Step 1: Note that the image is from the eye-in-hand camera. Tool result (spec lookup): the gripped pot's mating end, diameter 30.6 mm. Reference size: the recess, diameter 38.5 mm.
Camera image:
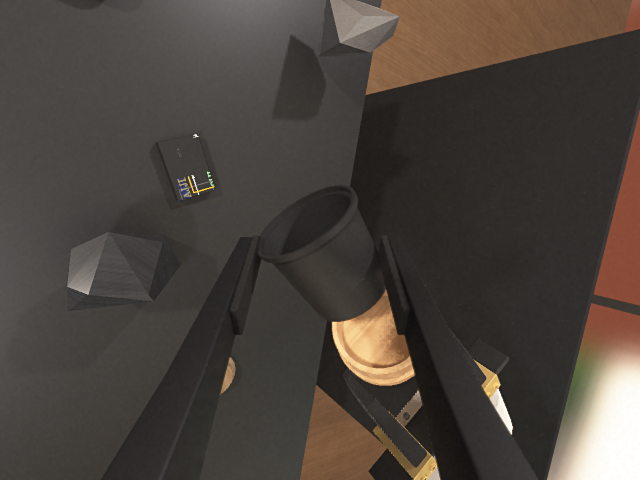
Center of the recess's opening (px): [377, 324]
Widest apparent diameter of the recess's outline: 85 px
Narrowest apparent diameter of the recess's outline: 83 px
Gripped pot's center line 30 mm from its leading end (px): [310, 228]
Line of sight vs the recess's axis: 18°
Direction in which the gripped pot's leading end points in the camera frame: [0.49, 0.74, 0.46]
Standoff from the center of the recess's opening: 35.7 mm
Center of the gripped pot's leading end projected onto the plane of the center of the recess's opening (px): [363, 318]
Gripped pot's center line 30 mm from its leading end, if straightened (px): [332, 250]
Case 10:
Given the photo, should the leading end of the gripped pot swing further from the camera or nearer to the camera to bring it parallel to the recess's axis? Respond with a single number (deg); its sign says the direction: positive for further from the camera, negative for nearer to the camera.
28
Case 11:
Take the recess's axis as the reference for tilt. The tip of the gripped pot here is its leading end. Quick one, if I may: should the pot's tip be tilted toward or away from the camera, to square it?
Away
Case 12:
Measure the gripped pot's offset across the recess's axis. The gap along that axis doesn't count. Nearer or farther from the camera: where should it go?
nearer
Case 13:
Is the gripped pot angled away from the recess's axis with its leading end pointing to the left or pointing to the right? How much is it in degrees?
Right, 9°
